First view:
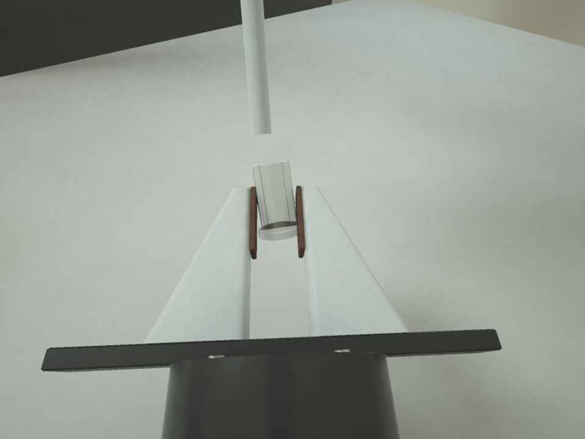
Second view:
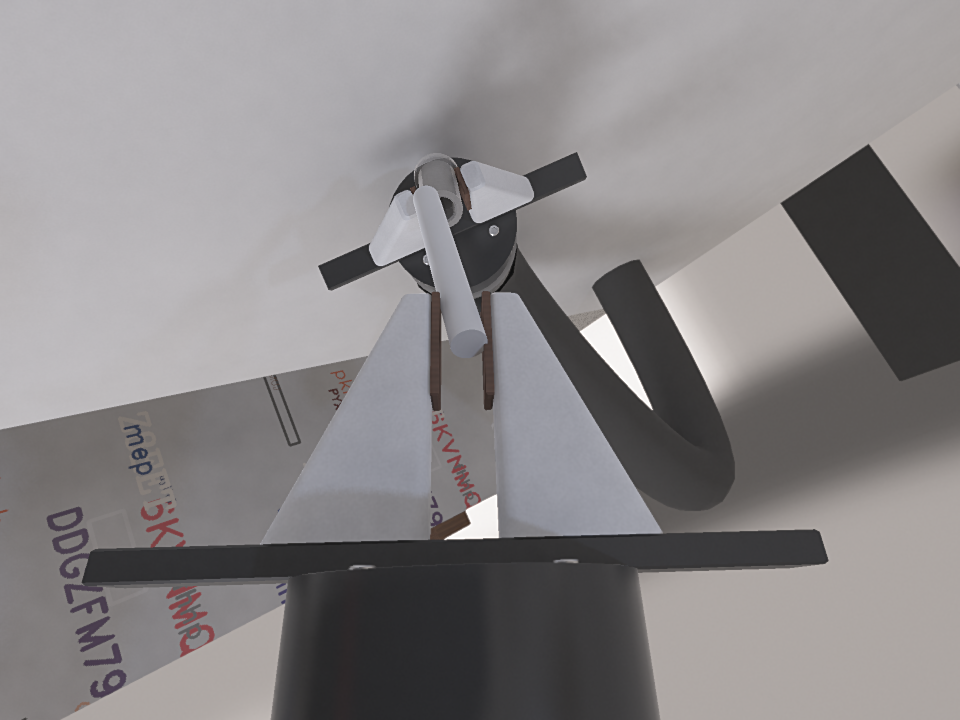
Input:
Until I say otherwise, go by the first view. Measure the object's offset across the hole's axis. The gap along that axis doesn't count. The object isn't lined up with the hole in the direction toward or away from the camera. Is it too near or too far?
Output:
Too far
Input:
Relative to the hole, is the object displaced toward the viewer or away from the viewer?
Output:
Away from the viewer
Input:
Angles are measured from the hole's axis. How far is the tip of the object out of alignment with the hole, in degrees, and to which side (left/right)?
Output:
4.3 degrees, left
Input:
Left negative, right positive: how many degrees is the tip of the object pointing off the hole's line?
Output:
-4.3°
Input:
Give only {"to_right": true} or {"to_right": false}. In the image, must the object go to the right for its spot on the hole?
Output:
{"to_right": true}
